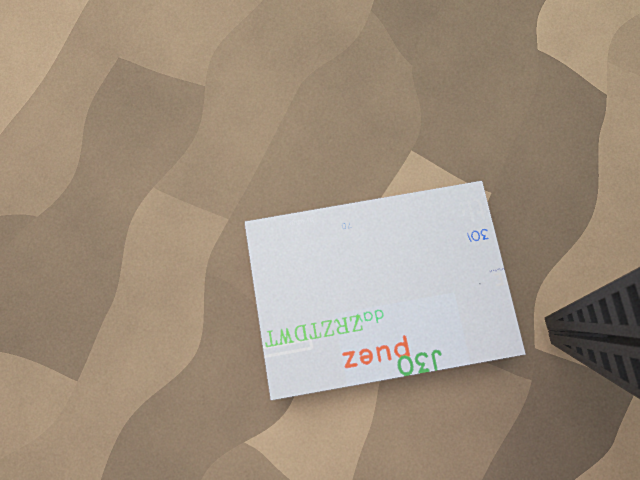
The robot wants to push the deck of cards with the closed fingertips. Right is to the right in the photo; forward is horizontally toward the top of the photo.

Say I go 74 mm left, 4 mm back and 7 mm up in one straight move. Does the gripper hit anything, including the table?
Yes.
